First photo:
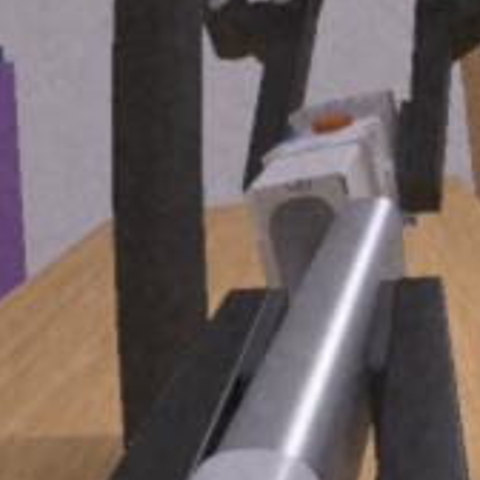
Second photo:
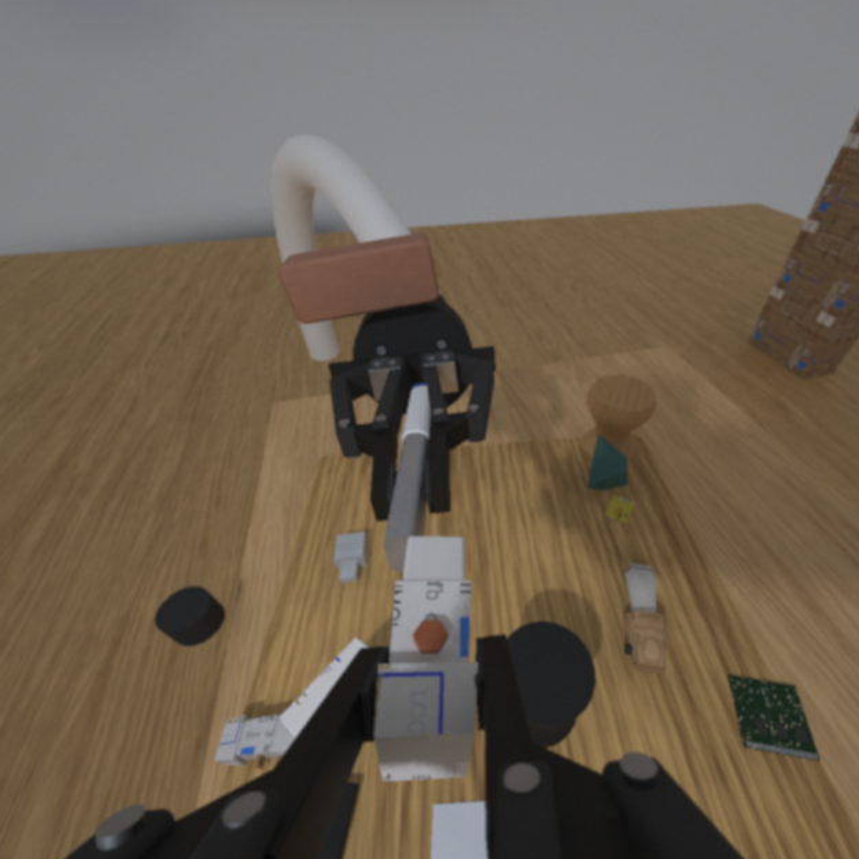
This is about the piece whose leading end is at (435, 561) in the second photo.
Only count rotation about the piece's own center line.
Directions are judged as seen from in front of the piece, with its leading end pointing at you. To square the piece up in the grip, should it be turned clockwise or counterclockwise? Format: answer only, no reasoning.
Clockwise
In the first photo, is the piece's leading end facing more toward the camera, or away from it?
Toward
